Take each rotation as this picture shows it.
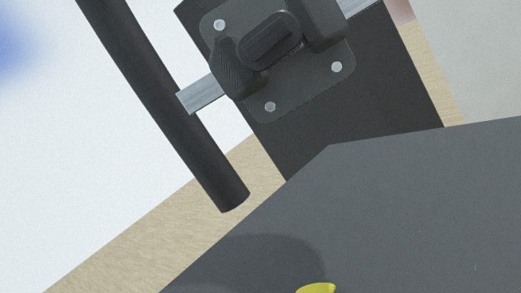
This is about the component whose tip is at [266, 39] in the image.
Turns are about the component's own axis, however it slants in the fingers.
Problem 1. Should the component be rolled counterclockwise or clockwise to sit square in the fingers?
clockwise
